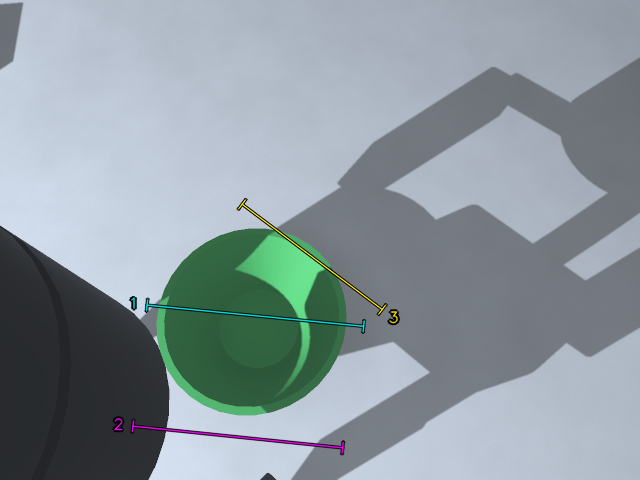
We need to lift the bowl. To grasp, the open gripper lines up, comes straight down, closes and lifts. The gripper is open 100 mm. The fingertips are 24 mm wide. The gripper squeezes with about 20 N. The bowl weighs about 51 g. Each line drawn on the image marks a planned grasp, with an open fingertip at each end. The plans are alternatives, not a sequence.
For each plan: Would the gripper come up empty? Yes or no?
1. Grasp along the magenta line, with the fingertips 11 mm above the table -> Yes
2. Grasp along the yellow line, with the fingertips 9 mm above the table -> Yes
